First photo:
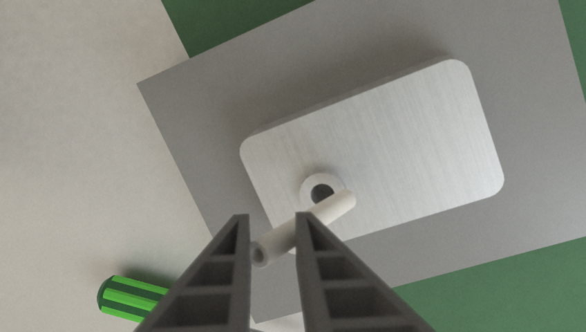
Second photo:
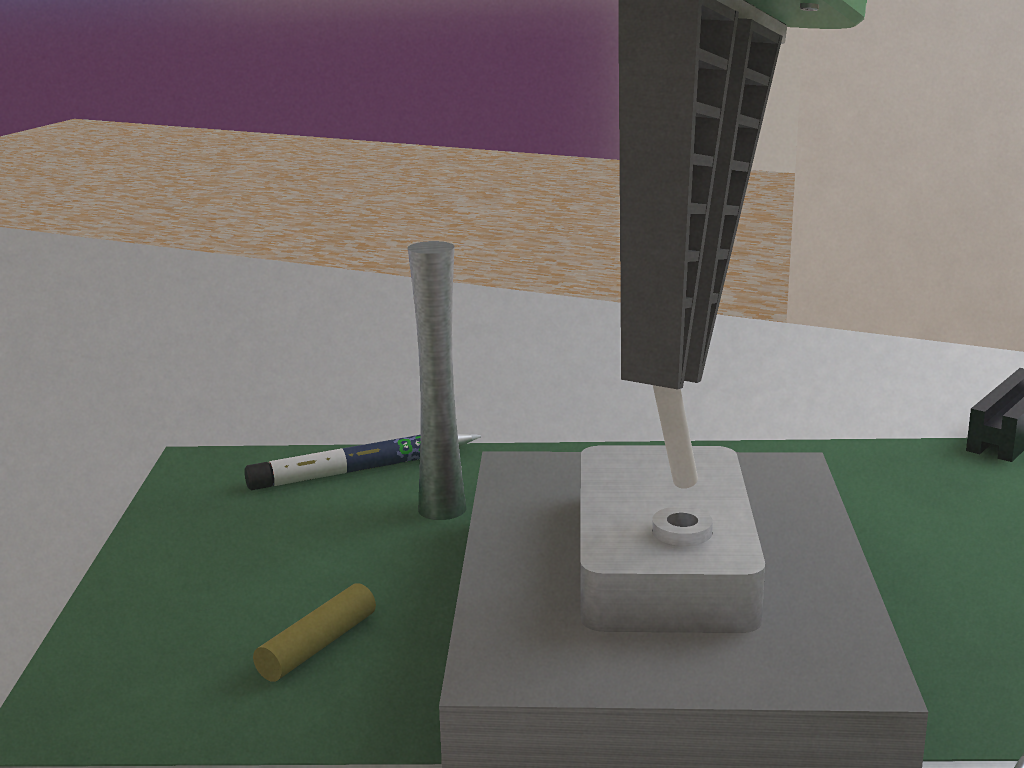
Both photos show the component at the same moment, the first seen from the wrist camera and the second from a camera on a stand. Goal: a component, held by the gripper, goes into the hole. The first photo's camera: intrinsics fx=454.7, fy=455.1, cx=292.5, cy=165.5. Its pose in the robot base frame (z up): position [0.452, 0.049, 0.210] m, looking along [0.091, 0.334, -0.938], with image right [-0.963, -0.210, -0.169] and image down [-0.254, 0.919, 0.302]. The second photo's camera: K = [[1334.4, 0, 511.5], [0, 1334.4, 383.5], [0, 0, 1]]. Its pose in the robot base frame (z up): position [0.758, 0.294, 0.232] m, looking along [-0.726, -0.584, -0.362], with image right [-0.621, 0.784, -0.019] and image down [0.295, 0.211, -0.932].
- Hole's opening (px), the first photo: x=322, y=195
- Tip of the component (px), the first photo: x=346, y=199
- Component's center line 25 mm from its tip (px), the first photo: x=309, y=221
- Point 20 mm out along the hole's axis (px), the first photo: x=316, y=217
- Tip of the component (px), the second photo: x=685, y=479
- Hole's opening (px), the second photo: x=682, y=519
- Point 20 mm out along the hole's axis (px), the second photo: x=684, y=457
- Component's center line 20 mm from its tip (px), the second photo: x=675, y=431
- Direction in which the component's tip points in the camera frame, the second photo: [0.22, 0.73, 0.64]
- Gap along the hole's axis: 8.6 mm
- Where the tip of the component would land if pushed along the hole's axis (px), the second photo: x=684, y=505
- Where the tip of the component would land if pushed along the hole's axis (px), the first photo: x=347, y=190
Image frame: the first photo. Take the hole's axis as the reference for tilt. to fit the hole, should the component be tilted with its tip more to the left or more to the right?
left
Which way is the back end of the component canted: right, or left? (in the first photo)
It's canted left.
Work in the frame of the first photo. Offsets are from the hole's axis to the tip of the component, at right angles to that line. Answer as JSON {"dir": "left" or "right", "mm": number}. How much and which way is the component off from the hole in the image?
{"dir": "right", "mm": 8.6}
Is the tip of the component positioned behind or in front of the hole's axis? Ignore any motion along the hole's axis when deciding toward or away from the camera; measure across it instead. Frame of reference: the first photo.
In front
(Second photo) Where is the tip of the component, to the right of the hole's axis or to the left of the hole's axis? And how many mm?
0.5 mm right
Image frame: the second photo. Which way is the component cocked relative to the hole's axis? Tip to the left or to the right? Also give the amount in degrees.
9° right
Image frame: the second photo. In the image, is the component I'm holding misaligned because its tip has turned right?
Yes
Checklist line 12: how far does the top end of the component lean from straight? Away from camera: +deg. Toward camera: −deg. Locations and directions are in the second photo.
-21°
